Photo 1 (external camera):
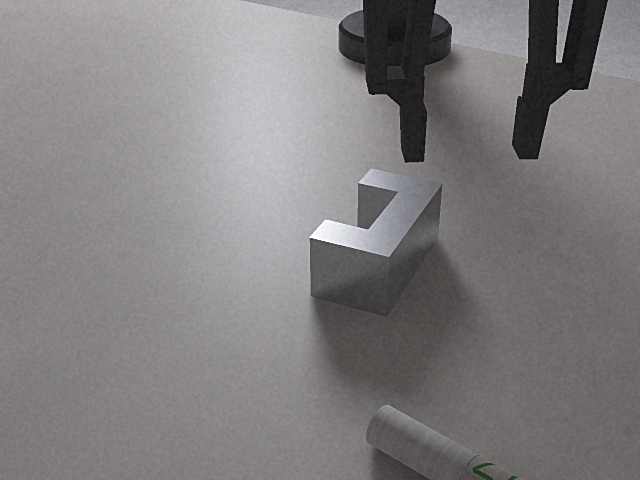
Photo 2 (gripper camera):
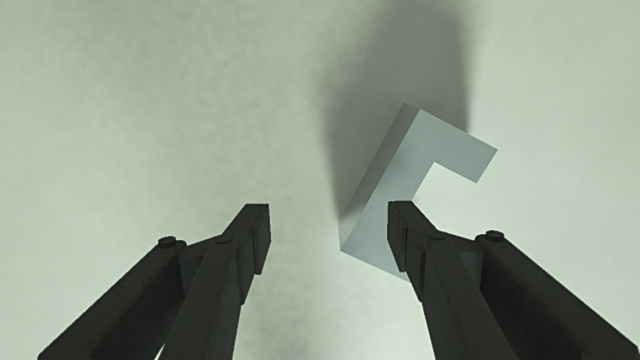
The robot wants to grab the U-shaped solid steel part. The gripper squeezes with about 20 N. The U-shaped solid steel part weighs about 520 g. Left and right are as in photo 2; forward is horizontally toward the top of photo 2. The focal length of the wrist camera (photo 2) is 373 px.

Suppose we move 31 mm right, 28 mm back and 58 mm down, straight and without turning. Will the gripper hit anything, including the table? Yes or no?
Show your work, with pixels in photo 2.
Path of the gripper's tip: [328, 221] to [383, 227]
Height above the table: 64 mm to 6 mm
After 55 mm, a finger hits the U-shaped solid steel part at [424, 252].
Answer: Yes

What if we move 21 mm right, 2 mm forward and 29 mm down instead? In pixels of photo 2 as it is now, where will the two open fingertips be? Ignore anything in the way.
[327, 193] and [425, 191]

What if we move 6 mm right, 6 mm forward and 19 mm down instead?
[291, 190] and [395, 188]

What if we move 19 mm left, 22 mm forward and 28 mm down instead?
[233, 148] and [334, 146]

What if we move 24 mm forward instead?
[267, 159] and [390, 157]

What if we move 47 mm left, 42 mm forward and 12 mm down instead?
[144, 104] and [260, 101]

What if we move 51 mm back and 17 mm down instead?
[279, 311] and [375, 310]

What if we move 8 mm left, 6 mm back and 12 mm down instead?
[254, 226] and [360, 223]

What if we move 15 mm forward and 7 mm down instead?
[271, 177] and [386, 175]
